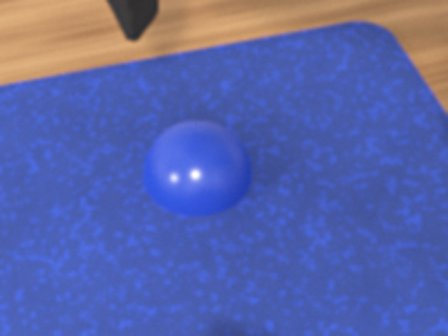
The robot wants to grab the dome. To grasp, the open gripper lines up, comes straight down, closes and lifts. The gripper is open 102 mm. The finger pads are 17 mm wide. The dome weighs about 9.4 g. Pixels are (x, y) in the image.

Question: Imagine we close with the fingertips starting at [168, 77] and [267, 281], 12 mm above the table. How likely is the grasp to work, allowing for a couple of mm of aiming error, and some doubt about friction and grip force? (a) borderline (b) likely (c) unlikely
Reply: a
